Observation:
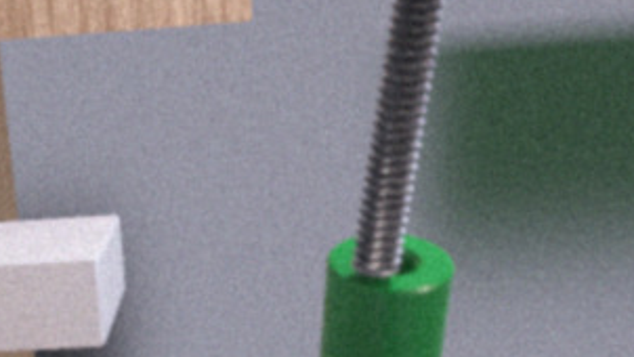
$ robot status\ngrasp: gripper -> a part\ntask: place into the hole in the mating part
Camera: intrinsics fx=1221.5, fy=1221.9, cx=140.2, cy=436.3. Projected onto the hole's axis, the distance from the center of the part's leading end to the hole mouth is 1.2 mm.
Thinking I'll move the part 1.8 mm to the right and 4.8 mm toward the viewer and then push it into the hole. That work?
No. That move goes the wrong way. Swing the part's tail end 3.5° to the left and 9.2° toward the viewer, pivoting on its tip. Shift the part 1.8 mm to the right and 4.8 mm away from the viewer. Then push it straight in.
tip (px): [374, 269]
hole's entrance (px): [390, 260]
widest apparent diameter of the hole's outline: 52 px
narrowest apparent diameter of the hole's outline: 24 px
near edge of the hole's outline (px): [388, 272]
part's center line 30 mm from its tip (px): [416, 12]
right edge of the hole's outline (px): [416, 262]
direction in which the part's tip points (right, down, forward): [-0.07, 0.88, 0.47]
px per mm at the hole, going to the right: 8.1
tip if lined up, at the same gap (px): [391, 251]
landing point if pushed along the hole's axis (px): [373, 277]
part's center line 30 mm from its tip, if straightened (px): [398, 21]
